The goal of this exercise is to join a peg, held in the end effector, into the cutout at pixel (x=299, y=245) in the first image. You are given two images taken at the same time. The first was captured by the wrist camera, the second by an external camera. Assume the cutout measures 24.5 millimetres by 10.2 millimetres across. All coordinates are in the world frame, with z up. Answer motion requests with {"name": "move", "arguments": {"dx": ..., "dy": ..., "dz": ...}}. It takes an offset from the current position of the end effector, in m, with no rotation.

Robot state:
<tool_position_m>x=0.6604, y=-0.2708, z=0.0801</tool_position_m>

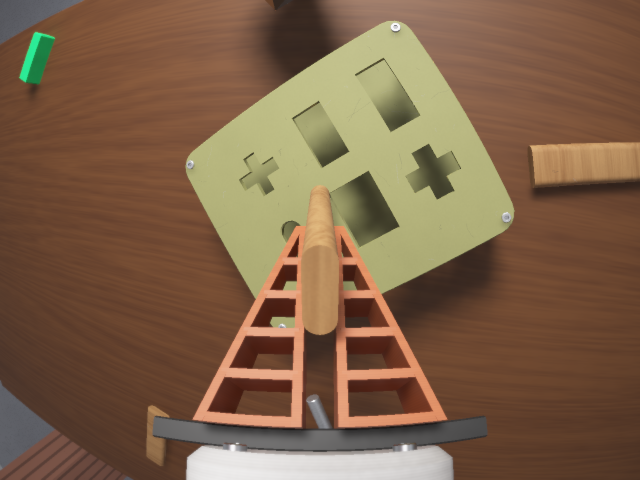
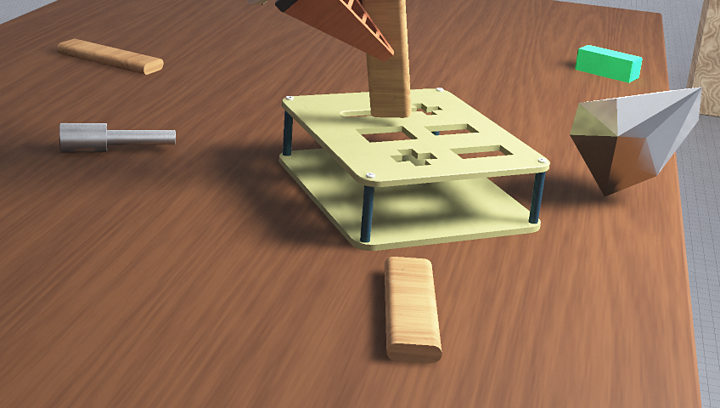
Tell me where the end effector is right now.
x=0.6604, y=-0.2708, z=0.0801
